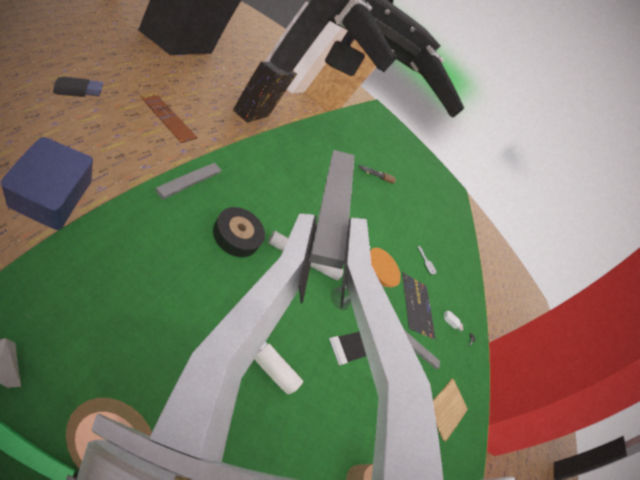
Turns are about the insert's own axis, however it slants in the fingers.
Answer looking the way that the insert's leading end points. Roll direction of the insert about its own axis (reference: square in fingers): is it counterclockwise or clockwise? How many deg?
clockwise, 11°
